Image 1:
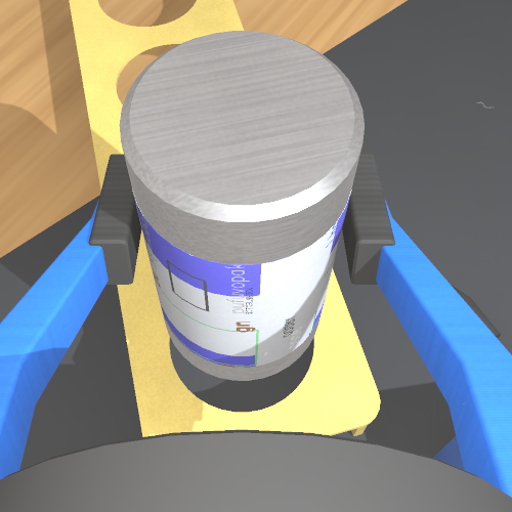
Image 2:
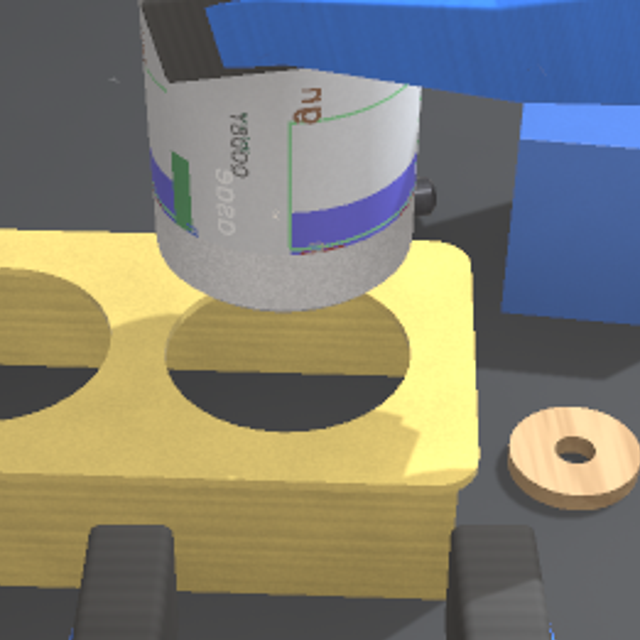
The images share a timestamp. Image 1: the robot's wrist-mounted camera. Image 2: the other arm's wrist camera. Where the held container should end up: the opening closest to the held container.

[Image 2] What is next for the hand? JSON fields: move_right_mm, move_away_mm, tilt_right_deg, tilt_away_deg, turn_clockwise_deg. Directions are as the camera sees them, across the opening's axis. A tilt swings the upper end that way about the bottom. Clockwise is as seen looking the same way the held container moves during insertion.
{"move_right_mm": 0.4, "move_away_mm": -0.1, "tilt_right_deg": 0, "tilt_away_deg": 0, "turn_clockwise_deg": 0}
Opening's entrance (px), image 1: x=241, y=337
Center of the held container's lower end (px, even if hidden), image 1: x=241, y=305
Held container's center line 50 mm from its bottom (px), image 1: x=241, y=212
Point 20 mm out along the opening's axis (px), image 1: x=241, y=311
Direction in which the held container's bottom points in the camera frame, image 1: [0.00, 0.57, 0.82]
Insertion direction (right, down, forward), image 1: [0.00, 0.57, 0.82]
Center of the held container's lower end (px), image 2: x=284, y=240
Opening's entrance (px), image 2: x=287, y=350
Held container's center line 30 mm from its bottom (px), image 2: x=283, y=83
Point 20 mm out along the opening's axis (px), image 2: x=287, y=259
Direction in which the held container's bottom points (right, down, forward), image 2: [0.00, 0.69, 0.72]
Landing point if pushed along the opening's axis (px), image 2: x=285, y=349
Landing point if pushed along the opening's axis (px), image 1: x=241, y=336
